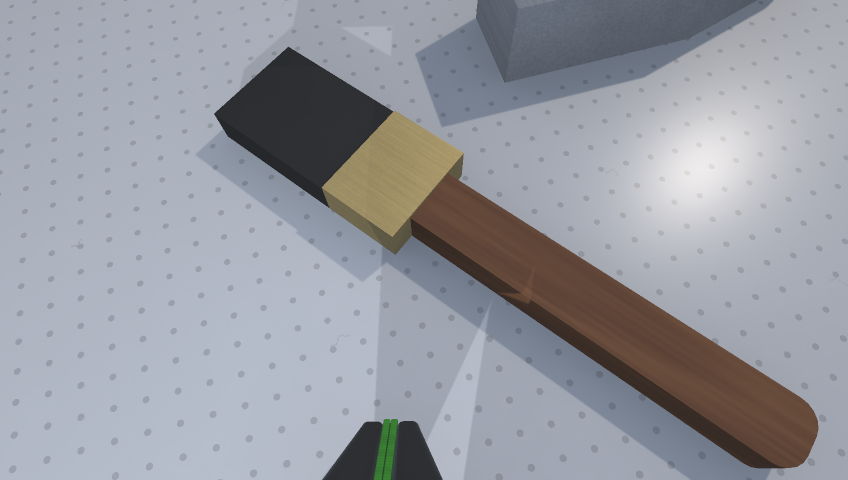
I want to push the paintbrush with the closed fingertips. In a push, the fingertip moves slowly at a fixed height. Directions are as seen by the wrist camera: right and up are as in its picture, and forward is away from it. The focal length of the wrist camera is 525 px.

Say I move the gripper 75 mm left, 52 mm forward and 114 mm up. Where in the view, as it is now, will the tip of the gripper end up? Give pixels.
(181, 55)

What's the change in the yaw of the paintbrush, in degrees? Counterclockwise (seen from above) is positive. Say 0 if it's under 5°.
0

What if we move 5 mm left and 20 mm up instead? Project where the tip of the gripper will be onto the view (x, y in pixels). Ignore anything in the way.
(372, 365)
